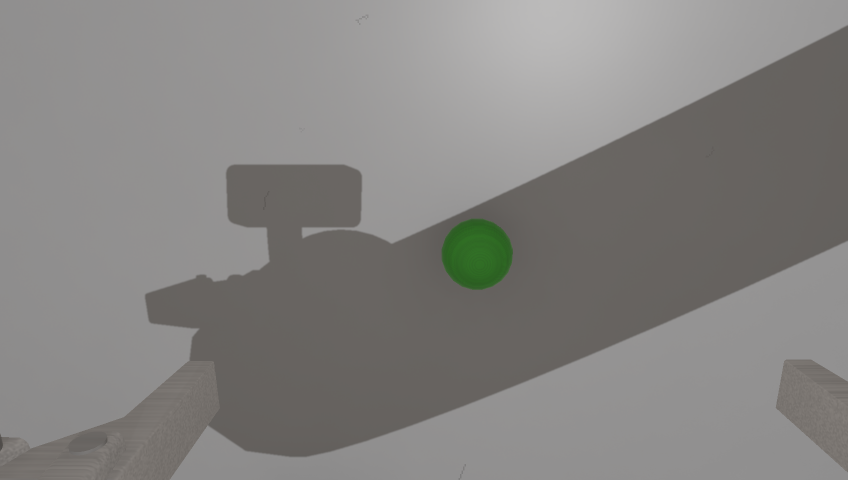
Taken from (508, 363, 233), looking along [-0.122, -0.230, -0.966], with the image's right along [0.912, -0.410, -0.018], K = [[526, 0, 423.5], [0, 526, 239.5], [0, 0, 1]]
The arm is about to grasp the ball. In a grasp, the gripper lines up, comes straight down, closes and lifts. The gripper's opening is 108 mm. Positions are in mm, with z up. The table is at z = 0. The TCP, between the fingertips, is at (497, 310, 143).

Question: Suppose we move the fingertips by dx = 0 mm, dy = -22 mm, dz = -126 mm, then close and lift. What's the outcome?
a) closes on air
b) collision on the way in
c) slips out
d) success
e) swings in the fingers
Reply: d

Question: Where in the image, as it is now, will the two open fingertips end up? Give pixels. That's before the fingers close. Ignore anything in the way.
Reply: (358, 274) and (608, 273)

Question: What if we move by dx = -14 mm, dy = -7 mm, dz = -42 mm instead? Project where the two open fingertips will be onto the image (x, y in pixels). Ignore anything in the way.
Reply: (245, 344) and (638, 343)

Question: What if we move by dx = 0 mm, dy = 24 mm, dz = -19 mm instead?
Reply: (196, 250) and (695, 247)

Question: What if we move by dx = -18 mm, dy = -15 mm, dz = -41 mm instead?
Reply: (244, 375) and (633, 374)

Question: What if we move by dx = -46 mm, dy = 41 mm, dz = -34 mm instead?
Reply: (30, 244) and (461, 241)

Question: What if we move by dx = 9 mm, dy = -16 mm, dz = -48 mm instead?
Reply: (338, 331) and (717, 329)

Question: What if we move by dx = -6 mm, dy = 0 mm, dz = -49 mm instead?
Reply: (268, 302) and (649, 300)
